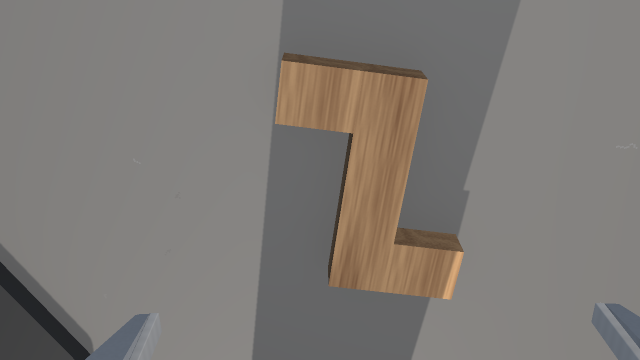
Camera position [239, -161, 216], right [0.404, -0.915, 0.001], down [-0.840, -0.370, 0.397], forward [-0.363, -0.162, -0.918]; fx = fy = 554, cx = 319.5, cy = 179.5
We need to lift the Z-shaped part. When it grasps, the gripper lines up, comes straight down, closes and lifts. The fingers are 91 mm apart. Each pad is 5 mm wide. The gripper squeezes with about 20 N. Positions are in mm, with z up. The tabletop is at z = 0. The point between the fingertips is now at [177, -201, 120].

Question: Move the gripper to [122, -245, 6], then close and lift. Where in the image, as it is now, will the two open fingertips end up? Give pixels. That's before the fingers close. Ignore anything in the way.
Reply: [284, 284] and [487, 279]

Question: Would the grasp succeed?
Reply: No
